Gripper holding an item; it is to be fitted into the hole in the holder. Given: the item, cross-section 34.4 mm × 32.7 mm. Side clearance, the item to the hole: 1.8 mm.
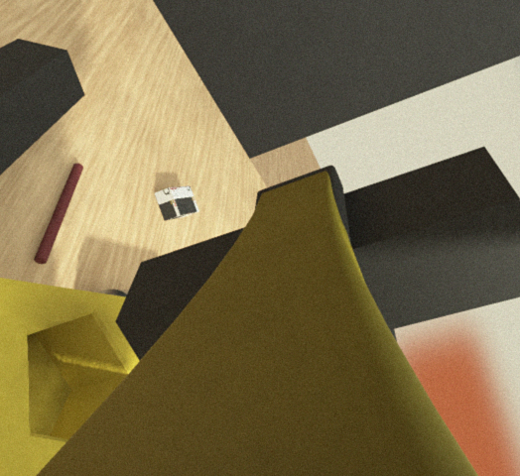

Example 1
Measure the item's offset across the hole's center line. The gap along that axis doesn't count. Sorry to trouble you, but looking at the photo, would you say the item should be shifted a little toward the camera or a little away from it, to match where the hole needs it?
toward
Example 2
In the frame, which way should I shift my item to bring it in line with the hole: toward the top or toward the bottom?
bottom
